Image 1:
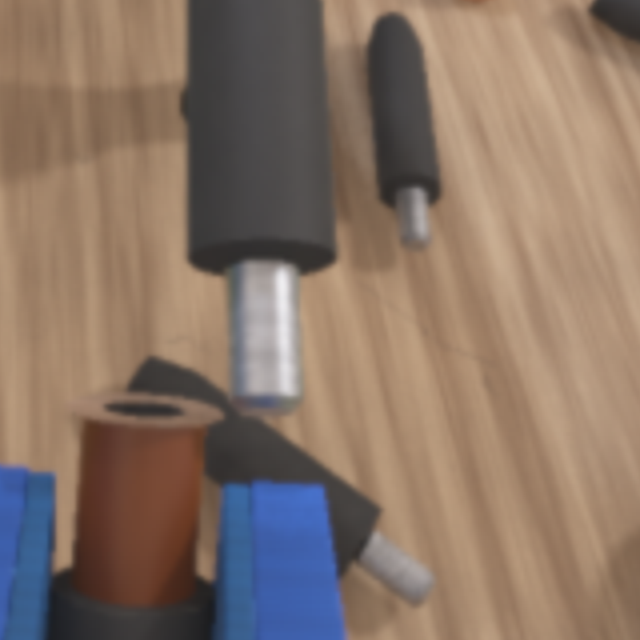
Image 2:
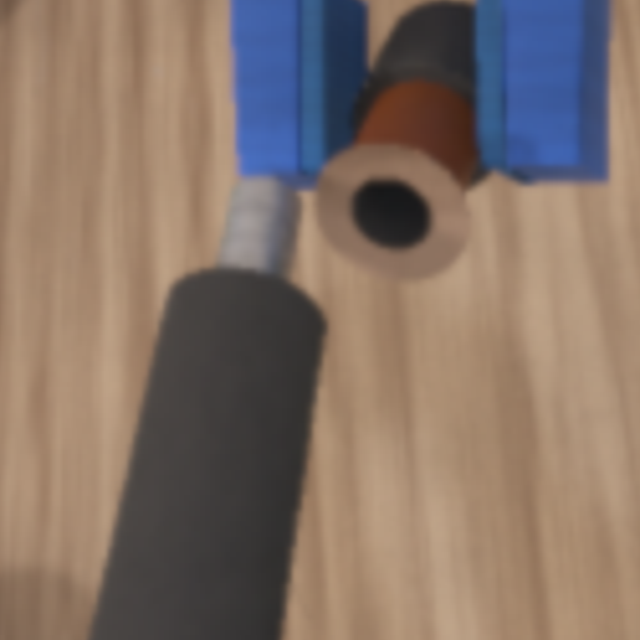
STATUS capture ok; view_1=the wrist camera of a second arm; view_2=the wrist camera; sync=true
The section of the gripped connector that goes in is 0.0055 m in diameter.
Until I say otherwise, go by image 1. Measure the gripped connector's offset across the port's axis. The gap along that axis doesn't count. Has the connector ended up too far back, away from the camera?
No

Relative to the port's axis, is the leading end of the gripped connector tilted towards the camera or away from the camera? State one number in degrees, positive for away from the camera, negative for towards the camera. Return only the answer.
-20

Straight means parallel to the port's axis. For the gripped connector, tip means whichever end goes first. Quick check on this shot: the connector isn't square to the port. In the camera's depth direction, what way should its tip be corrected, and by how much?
Away from the camera, 20°
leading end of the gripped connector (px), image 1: (266, 412)
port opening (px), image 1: (144, 409)
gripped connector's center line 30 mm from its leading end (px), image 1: (255, 32)
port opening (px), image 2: (391, 213)
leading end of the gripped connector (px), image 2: (268, 192)
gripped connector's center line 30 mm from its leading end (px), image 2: (197, 574)
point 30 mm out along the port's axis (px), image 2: (274, 489)
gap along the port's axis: 1 mm
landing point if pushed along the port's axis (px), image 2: (271, 186)
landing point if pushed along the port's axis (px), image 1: (265, 424)
